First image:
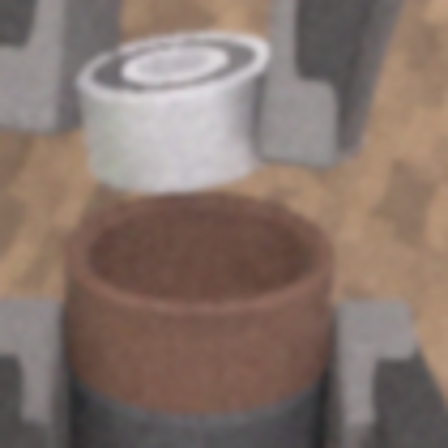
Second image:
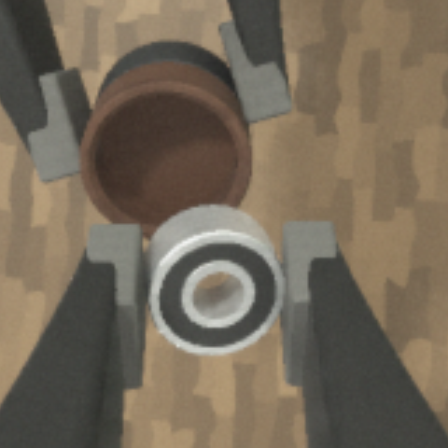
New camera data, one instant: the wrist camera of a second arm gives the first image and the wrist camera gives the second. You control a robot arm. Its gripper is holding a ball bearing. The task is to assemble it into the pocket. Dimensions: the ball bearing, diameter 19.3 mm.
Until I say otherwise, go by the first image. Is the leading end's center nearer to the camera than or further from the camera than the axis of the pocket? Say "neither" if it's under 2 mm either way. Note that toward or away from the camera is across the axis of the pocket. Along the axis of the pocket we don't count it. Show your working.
The first image: leading end at (187, 152), pocket at (199, 244)
The second image: leading end at (208, 265), pocket at (166, 165)
Let g be the gap along the axis, d the offset away from the first image's camera, and s the offset to the right in the first image
s ≈ -1.2 mm
In the first image it looks 9.1 mm out along the axis: 0.9 g + 0.44 d = 9.1
In the second image it looks 13.9 mm out along the axis: 0.37 g + 0.85 d + 0.38 s = 13.9
Solving: g = 2.4 mm, d = 15.9 mm
=> further
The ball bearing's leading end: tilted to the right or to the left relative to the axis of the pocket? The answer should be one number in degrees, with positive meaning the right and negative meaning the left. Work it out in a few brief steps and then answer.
Leading end at (187, 152)
10 mm back along its center line: (173, 56)
If it were straight, that would be at (188, 56)
The difference has a component of 15.0 px to the left
At about 10.38 px/mm, that's 15.0 / 10.38 = 1.4 mm
Its back end leans asin(1.4 / 10) = 8° that way, so its leading end points to the right
=> +8
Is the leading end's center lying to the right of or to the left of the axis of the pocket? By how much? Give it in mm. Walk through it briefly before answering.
Leading end at (187, 152), pocket at (199, 244)
Gap along the axis ≈ 2.3 mm
Pushed straight in, it lands at (187, 174)
Its miss has a component of 12.9 px to the left
Scale that way ≈ 10.52 px/mm
Offset = 12.9 / 10.52 = 1.2 mm
=> 1.2 mm left
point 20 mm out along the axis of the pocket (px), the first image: (201, 32)
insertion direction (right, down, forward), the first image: [-0.02, 0.90, 0.43]
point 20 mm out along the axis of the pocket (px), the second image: (159, 225)
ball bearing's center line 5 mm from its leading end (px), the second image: (213, 281)
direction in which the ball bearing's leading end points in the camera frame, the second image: [-0.21, -0.36, 0.91]
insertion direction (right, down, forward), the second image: [-0.07, -0.37, 0.92]
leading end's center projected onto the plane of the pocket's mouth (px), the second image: (208, 258)
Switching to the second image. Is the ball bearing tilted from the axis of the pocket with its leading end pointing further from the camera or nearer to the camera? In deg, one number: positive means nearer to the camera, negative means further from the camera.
-1
